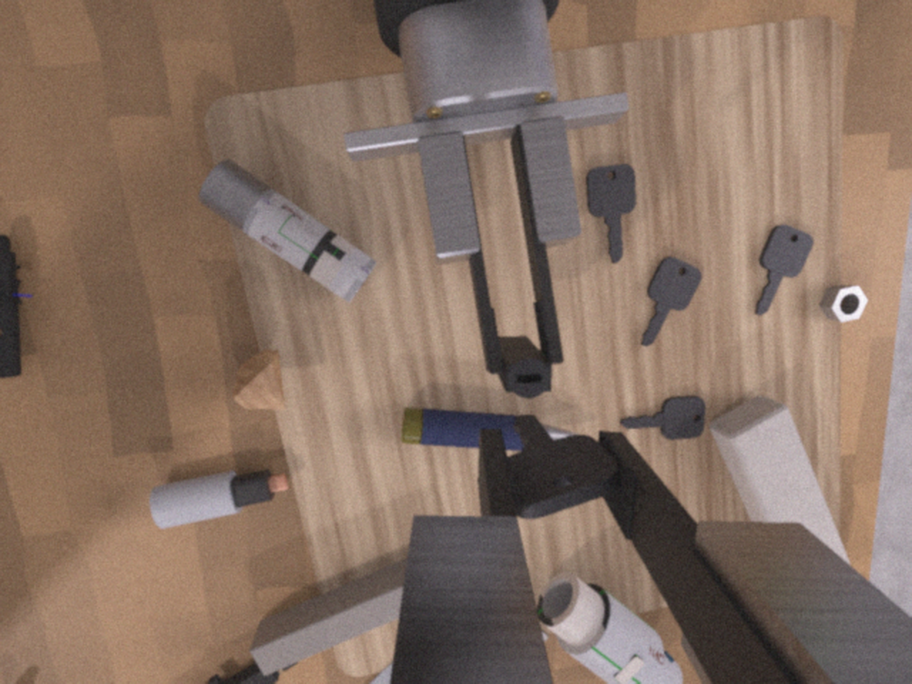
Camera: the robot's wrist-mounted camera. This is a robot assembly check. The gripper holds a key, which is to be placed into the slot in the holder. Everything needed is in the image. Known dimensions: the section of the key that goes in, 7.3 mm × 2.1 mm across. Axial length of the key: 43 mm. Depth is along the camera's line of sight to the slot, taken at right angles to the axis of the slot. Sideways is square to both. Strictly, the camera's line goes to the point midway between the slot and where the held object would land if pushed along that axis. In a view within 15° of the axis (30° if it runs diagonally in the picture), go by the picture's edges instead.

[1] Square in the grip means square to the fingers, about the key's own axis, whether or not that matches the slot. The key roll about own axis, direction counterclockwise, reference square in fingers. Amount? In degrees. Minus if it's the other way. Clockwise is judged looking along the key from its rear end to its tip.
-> 19
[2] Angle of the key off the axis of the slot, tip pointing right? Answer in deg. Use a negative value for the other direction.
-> -3
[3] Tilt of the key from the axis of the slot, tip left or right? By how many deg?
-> 3° left
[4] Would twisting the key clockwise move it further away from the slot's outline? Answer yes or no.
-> No
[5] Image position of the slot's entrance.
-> [529, 378]
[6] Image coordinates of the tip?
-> [519, 419]
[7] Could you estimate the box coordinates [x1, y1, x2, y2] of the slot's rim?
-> [516, 374, 541, 383]
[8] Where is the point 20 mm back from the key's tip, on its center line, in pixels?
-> [539, 448]
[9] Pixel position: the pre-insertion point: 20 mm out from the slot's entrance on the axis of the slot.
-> [542, 398]
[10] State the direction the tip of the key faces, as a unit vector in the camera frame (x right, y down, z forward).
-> [-0.10, -0.19, 0.98]
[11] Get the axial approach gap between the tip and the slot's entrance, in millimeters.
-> 27.6
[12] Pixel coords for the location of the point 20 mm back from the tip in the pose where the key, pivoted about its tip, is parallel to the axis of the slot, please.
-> [534, 450]
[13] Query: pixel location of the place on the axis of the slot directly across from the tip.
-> [548, 407]
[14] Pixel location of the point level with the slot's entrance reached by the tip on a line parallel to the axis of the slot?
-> [505, 388]
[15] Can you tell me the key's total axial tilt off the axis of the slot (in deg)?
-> 3
